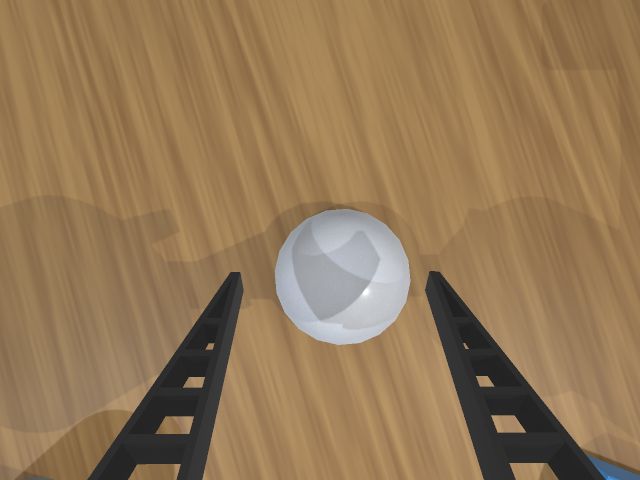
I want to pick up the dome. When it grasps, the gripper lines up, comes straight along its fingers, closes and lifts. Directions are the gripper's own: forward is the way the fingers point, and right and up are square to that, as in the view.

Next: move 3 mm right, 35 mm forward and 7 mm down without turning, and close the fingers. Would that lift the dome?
No

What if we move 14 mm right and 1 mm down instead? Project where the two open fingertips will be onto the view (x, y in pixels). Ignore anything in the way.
(278, 282) and (463, 282)

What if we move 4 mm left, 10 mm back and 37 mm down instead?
(240, 361) and (408, 361)
